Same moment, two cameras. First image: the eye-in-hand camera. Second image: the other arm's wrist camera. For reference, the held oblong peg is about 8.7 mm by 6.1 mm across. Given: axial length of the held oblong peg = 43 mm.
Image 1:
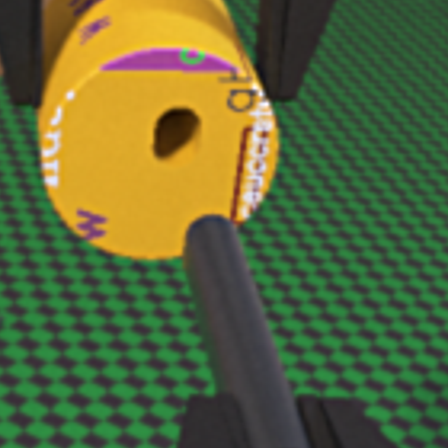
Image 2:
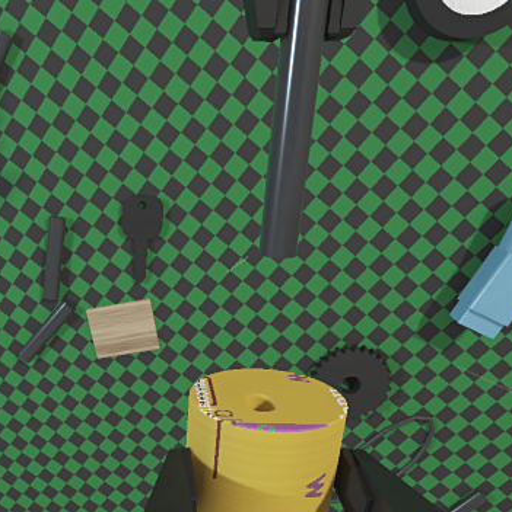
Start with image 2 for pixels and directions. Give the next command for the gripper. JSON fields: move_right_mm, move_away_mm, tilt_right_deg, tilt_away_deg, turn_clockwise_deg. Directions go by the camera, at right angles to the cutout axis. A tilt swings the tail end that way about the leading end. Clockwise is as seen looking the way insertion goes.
{"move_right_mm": 0.0, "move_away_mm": 0.0, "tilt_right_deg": 0, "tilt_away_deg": 0, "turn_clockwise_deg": 0}
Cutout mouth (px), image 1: (176,137)
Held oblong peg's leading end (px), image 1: (209,246)
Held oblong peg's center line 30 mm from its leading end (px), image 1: (255,400)
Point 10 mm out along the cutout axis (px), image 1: (187,171)
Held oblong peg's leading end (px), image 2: (277,253)
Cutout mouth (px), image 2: (260,402)
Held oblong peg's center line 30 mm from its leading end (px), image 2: (299,59)
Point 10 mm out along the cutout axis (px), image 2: (265,355)
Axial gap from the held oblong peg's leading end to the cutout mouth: 29.2 mm
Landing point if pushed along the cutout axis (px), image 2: (260,402)
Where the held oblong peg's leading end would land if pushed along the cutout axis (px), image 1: (176,137)
